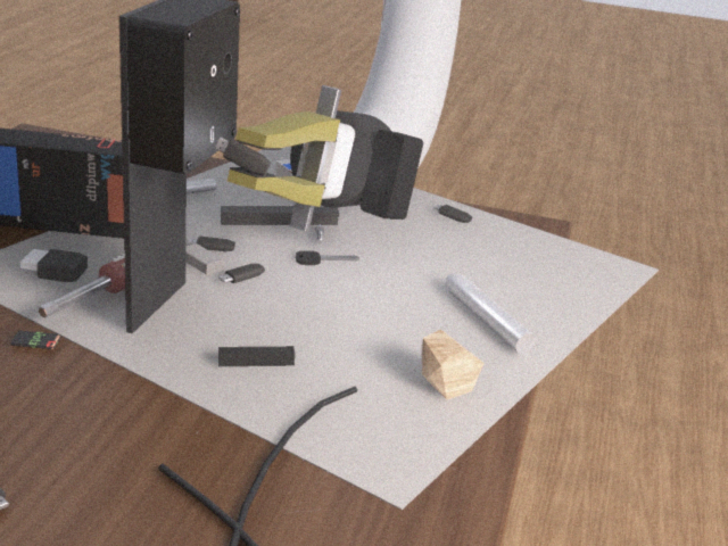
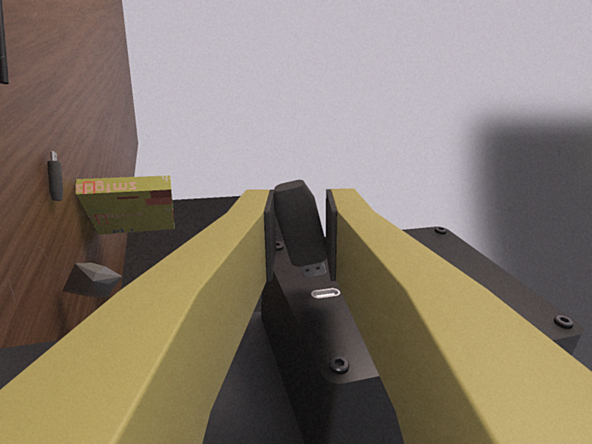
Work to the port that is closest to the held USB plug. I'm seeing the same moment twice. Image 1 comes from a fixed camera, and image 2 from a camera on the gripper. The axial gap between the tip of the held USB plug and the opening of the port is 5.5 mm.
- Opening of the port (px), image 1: (212, 134)
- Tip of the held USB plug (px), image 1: (217, 142)
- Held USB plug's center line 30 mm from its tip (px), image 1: (260, 165)
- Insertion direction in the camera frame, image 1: [-0.95, -0.21, 0.23]
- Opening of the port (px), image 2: (325, 293)
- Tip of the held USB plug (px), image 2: (314, 274)
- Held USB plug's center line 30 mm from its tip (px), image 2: (293, 200)
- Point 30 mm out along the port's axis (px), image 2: (334, 213)
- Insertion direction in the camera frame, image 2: [-0.06, 0.90, 0.43]
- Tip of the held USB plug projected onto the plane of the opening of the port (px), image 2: (313, 287)
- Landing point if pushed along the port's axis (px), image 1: (209, 141)
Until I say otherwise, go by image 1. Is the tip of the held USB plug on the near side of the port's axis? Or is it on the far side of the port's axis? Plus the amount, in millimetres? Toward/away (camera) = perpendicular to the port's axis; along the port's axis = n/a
Near side, 2.7 mm
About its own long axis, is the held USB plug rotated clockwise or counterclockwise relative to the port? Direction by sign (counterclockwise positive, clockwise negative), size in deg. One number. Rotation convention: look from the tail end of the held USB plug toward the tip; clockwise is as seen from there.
-17
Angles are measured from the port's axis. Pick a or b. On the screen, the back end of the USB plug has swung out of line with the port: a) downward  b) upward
a
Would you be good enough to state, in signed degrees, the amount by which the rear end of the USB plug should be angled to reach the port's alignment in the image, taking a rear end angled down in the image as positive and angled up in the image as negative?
-17°
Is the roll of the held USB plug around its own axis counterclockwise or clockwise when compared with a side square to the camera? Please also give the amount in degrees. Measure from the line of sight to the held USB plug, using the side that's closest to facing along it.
Can't tell exactly from this view: somewhere between 12 degrees clockwise and 28 degrees counterclockwise. I'd look again from closer, or from another side.
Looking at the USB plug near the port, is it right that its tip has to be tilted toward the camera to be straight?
No
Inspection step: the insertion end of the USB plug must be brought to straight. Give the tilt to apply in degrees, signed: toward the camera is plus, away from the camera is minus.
-8°
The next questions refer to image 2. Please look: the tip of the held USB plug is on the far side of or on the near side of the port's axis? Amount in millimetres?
Far side, 2.6 mm
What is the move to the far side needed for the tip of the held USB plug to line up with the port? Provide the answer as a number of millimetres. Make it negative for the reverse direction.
-2.6
